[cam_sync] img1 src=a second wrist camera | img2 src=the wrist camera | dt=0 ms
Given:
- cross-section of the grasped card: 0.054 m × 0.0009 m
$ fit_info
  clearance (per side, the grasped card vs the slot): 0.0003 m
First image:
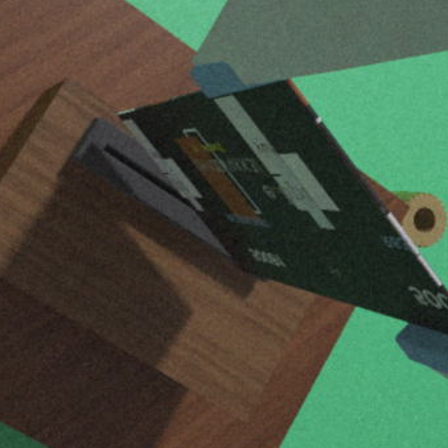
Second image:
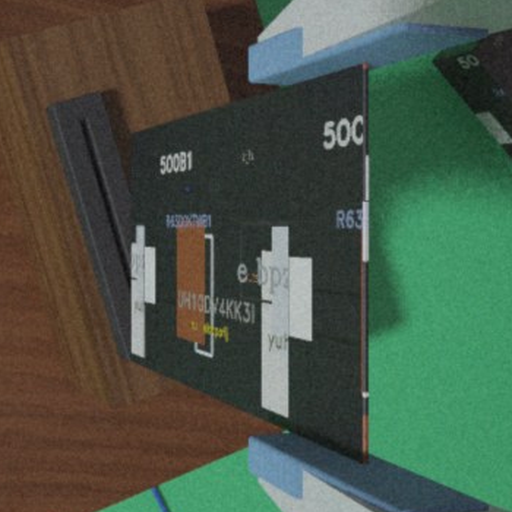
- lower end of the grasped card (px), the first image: [182, 193]
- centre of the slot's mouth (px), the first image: [187, 202]
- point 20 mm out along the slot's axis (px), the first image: [216, 205]
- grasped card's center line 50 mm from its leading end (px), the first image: [272, 201]
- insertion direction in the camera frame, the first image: [-0.26, 0.00, 0.96]
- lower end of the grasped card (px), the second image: [132, 247]
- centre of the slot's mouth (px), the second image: [115, 227]
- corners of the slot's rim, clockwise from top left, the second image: [81, 124], [87, 122], [148, 327], [142, 329]
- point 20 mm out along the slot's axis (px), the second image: [146, 227]
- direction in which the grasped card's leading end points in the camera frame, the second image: [-0.26, 0.00, 0.96]
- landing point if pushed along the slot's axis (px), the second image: [121, 246]
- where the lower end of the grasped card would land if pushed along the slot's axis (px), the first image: [172, 192]
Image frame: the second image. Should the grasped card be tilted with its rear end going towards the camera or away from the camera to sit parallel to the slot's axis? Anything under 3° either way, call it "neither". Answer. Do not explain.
neither
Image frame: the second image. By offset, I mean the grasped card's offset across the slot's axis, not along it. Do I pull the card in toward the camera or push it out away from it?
Pull it in toward the camera, 1.8 mm.
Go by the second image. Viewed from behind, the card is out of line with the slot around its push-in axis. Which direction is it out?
Clockwise
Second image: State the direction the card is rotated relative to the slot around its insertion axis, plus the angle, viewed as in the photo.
clockwise, 17°
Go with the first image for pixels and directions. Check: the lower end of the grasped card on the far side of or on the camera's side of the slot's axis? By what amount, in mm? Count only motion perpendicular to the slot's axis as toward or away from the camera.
camera's side, 4.5 mm
